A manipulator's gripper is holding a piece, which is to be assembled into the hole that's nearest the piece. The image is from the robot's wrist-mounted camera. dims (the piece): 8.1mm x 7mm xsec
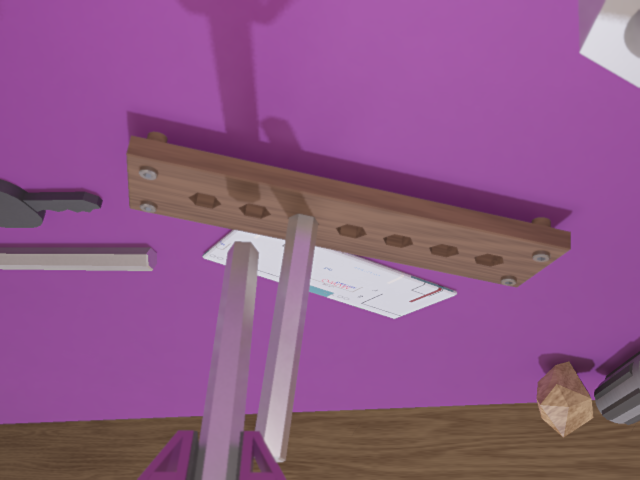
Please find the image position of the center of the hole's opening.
(254, 211)
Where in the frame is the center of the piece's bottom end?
(243, 251)
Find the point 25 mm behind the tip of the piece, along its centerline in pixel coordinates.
(235, 319)
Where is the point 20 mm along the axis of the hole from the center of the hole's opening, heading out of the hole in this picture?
(242, 281)
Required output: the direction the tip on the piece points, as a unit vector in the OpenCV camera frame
[-0.01, -0.61, 0.79]
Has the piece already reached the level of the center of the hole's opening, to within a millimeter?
no
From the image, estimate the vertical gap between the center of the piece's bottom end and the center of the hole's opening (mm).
12.4
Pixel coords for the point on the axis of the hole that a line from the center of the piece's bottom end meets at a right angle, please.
(247, 254)
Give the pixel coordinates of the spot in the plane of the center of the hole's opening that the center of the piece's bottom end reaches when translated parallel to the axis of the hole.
(251, 207)
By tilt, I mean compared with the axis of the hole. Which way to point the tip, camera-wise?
Toward the camera.
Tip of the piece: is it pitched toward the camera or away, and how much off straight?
Away, 29°
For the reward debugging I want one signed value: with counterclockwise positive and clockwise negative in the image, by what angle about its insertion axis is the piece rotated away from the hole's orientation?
12°
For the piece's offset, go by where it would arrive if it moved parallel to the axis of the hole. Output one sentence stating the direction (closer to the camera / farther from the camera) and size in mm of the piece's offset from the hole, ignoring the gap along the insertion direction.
The piece is 1.7 mm closer to the camera.
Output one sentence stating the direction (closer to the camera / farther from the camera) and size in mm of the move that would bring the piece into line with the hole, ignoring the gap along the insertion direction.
Move it 1.7 mm farther from the camera.
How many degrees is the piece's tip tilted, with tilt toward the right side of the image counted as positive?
-2°
